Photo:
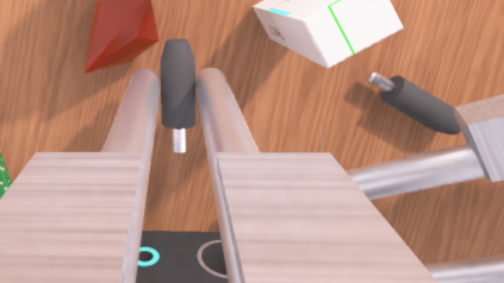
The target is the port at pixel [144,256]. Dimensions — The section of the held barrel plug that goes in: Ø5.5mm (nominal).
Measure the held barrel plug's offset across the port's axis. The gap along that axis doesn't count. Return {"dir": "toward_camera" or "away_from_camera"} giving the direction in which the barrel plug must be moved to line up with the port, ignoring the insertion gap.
{"dir": "toward_camera"}
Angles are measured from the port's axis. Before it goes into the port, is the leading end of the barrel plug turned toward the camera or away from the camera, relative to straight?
away
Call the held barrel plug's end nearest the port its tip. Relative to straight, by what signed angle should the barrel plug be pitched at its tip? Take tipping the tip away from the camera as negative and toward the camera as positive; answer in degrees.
+2°
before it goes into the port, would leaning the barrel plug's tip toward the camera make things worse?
no
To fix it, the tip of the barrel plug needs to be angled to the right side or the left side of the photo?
It needs to be angled to the left side.
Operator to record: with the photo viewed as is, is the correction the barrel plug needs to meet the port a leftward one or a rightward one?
Leftward
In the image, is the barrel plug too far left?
No
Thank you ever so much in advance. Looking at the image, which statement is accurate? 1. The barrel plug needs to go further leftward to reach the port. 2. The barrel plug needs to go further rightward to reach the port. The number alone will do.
1
